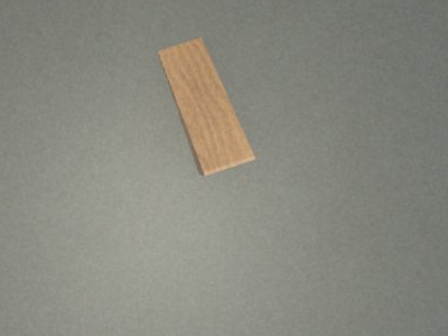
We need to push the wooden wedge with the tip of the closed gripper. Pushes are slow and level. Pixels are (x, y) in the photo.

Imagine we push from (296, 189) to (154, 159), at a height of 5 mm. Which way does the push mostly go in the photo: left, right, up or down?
left

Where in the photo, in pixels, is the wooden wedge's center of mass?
(207, 120)

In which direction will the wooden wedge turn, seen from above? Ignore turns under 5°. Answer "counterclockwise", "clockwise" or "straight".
clockwise
